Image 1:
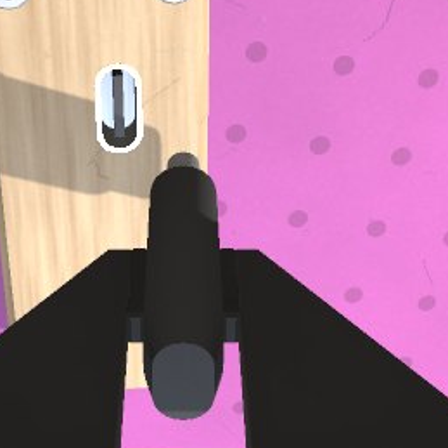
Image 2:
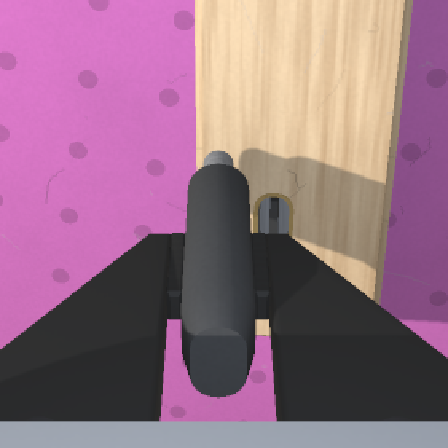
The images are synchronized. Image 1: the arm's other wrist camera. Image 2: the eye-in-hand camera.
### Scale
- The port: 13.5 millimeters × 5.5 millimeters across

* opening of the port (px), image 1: (119, 109)
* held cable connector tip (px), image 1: (183, 188)
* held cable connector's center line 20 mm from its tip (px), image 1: (183, 259)
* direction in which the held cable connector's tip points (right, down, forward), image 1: [0.00, -0.51, 0.86]
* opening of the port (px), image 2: (273, 228)
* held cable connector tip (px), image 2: (218, 183)
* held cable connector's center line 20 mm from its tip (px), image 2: (218, 249)
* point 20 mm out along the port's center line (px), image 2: (267, 294)
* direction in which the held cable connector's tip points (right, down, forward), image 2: [0.00, -0.51, 0.86]
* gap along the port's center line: 5.0 mm
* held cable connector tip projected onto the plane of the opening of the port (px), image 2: (221, 169)
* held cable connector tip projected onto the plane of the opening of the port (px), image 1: (180, 172)
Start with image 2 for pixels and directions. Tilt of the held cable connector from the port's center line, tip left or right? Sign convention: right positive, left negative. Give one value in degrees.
-6
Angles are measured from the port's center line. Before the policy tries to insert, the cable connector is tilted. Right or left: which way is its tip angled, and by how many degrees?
Left, 6 degrees
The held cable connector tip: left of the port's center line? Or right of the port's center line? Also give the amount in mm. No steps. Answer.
10.6 mm left
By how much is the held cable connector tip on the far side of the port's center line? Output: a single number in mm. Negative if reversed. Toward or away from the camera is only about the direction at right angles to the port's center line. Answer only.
-10.7
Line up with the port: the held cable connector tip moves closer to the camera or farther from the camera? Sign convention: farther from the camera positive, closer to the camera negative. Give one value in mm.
10.7
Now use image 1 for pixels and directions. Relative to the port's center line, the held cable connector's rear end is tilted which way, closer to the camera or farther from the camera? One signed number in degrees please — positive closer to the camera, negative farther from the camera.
1
